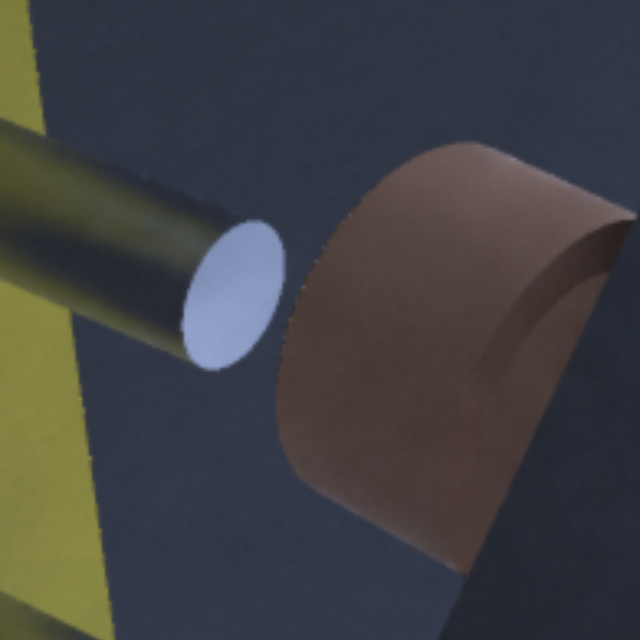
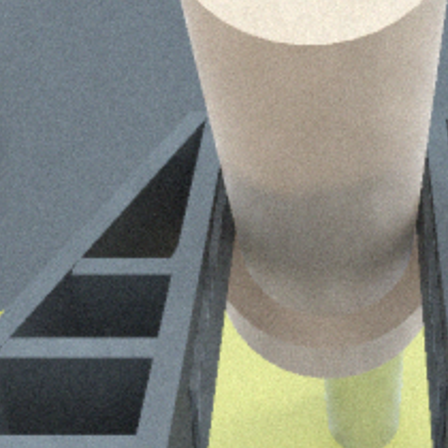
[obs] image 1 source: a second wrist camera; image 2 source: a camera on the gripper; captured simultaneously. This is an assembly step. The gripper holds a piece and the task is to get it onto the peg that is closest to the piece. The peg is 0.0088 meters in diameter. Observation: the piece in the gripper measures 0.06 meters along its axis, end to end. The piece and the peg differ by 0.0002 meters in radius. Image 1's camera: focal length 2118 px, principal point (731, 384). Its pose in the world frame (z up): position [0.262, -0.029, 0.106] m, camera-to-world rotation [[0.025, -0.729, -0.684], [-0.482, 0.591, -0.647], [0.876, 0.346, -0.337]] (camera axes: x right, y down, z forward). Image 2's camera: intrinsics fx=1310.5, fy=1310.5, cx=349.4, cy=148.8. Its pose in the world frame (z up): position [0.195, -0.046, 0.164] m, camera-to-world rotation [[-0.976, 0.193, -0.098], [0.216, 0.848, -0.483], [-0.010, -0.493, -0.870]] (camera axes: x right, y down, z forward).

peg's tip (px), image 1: (235, 295)
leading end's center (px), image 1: (409, 321)
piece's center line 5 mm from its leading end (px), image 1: (481, 358)
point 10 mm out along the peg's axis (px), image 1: (381, 356)
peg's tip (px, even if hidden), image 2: (362, 316)
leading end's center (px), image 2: (328, 271)
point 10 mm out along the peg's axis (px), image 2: (362, 276)
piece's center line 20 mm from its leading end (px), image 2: (324, 194)
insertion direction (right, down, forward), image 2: [0.01, 0.49, 0.87]
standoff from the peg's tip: 11.9 mm
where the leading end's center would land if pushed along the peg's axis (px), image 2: (331, 319)
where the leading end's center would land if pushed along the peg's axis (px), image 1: (231, 248)
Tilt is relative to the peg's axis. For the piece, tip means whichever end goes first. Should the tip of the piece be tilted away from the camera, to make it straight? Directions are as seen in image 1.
No
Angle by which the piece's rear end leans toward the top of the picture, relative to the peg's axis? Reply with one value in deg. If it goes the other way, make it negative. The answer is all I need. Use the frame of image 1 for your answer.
-4
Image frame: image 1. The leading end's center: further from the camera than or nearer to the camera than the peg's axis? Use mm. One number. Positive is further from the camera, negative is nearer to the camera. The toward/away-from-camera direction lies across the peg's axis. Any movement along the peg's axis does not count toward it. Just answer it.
-2.1
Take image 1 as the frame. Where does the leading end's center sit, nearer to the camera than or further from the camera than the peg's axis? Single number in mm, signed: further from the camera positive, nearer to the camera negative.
-2.1
